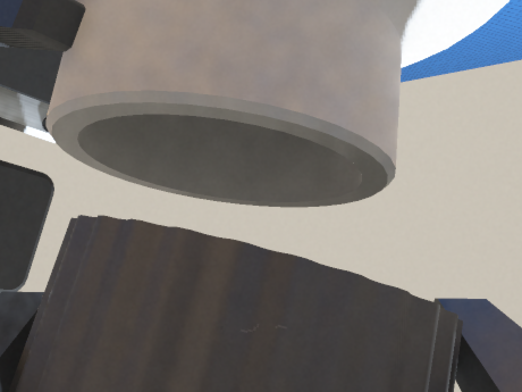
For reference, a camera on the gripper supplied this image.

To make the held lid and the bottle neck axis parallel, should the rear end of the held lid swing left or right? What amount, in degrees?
Right, 7.0°
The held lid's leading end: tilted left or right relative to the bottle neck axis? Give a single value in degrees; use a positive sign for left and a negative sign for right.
-7.0
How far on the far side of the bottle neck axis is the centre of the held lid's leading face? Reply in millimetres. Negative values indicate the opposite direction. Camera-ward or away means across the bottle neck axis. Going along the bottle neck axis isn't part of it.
6
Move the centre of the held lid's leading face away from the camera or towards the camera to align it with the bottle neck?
Towards
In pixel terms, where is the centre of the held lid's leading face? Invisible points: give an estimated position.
(261, 276)
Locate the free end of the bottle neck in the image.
(220, 166)
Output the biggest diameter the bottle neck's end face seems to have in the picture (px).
339 px
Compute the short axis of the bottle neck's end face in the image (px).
92 px
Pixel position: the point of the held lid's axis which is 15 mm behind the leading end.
(234, 381)
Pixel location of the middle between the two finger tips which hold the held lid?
(244, 311)
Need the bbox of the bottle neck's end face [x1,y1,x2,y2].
[52, 102, 387, 207]
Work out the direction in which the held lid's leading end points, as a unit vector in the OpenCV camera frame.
[0.25, -0.91, 0.33]
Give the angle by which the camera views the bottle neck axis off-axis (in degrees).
74.7°
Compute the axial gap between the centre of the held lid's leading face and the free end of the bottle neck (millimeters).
14 mm
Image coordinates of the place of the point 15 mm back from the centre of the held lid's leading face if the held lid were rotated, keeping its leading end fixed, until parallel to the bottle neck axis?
(247, 384)
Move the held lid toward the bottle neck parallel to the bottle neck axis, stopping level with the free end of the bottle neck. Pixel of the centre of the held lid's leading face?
(272, 184)
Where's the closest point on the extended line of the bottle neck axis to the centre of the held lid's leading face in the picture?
(205, 263)
